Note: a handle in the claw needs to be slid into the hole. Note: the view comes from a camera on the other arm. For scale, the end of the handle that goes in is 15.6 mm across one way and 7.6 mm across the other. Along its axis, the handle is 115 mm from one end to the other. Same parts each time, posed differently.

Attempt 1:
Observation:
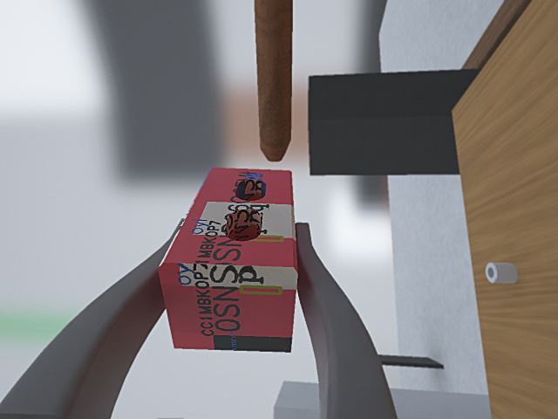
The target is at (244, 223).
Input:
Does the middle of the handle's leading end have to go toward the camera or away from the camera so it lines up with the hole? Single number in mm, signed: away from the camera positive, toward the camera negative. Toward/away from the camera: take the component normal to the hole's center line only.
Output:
+1

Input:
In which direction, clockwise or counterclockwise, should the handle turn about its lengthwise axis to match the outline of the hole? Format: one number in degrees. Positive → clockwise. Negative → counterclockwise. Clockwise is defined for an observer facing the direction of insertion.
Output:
-11.5
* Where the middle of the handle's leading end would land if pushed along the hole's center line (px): (274, 225)
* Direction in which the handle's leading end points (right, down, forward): [0.01, 0.85, 0.53]
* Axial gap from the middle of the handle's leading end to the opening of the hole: 25 mm

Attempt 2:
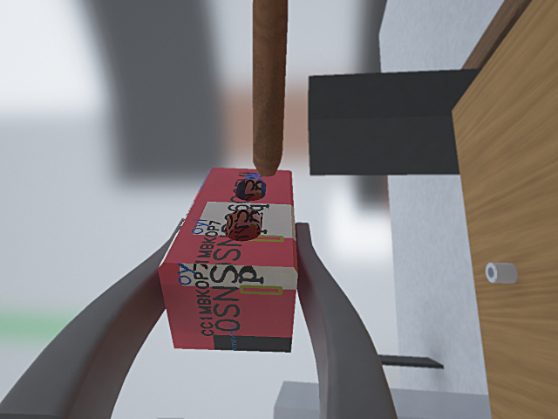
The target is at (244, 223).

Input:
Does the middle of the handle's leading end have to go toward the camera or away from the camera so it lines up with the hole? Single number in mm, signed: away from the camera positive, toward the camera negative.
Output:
+8

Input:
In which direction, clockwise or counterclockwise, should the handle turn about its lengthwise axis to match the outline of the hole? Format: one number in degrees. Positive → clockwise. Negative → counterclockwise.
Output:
-3.8
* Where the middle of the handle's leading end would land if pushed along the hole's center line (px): (266, 237)
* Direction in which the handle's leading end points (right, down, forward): [-0.03, 0.89, 0.46]
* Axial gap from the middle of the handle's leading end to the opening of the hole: 23 mm

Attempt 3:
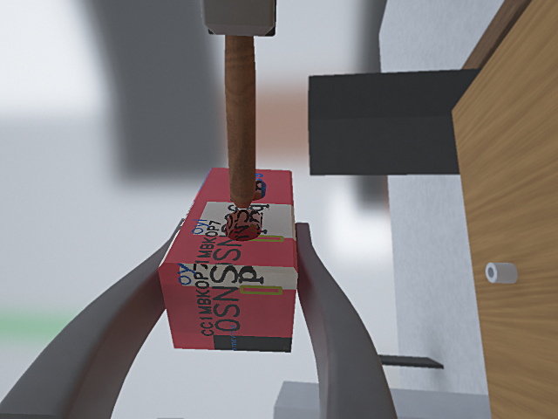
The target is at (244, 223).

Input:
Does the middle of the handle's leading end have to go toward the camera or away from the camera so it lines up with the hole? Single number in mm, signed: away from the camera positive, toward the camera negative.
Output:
0

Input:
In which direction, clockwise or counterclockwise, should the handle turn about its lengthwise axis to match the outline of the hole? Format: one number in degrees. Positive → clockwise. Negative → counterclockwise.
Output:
0.0
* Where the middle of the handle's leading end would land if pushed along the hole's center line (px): (244, 223)
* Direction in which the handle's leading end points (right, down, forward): [-0.04, 0.87, 0.50]
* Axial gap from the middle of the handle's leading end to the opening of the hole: 9 mm

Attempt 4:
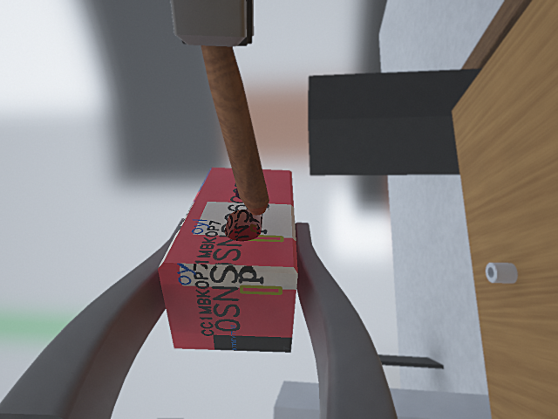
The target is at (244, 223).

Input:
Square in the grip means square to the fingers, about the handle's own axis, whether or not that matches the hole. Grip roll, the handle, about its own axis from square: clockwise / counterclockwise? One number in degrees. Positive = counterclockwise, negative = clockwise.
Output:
+22.0

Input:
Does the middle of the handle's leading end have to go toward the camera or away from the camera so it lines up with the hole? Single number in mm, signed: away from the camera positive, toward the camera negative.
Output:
+3

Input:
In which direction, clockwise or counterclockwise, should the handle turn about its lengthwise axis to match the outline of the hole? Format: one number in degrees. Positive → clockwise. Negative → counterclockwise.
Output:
+21.8
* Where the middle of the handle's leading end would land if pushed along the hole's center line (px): (256, 227)
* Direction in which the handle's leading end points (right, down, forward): [0.18, 0.87, 0.46]
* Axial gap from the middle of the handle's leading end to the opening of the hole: 7 mm

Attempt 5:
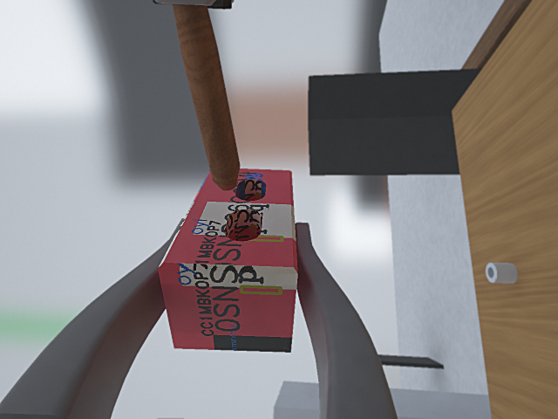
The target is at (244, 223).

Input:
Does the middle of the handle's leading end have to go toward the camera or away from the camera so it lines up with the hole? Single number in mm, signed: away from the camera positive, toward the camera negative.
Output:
-1

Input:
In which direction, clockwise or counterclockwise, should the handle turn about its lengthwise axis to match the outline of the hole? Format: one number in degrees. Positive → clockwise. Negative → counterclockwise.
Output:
-0.1
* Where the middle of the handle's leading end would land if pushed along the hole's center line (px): (231, 222)
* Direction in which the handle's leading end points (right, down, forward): [0.11, 0.84, 0.53]
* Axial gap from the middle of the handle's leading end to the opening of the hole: 15 mm

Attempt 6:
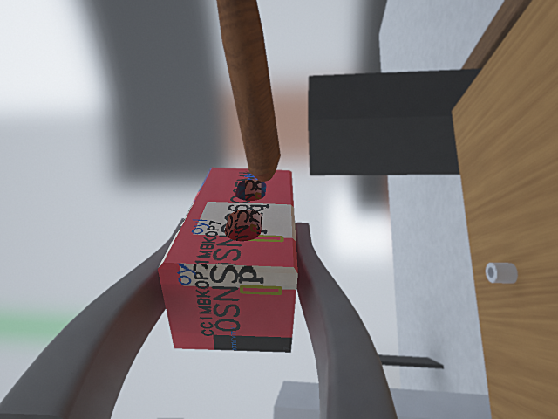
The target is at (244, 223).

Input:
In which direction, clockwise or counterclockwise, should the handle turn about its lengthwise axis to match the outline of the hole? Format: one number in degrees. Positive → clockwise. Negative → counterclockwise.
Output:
-15.0
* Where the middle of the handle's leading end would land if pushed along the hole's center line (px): (266, 224)
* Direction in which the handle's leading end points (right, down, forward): [0.13, 0.83, 0.54]
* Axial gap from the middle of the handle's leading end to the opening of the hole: 19 mm

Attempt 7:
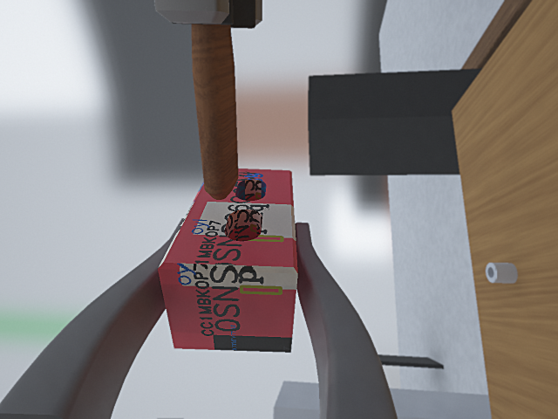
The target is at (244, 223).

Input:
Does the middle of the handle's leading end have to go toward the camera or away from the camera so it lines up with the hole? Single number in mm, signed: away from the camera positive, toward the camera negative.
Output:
-3

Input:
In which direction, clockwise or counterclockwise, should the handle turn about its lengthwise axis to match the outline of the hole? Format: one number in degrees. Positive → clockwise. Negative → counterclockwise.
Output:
-16.0
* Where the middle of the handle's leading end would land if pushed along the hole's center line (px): (224, 219)
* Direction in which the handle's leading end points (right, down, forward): [-0.04, 0.84, 0.55]
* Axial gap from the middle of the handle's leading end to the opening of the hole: 11 mm

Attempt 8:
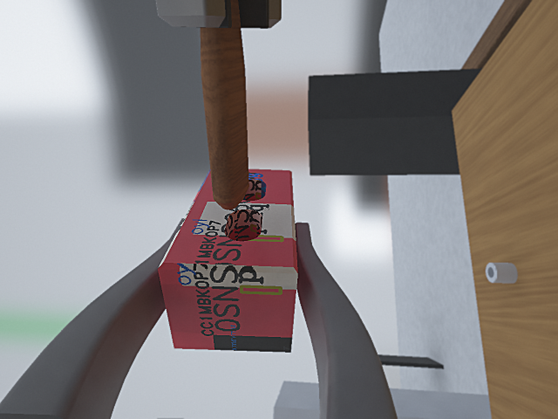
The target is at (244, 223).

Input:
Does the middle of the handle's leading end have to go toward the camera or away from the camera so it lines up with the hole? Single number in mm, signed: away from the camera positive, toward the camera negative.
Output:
+3

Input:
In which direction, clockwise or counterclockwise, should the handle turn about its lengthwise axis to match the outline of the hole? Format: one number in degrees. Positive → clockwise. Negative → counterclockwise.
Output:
-18.4
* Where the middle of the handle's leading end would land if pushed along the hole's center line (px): (233, 229)
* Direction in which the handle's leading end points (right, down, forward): [-0.02, 0.87, 0.50]
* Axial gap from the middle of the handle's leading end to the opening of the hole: 10 mm
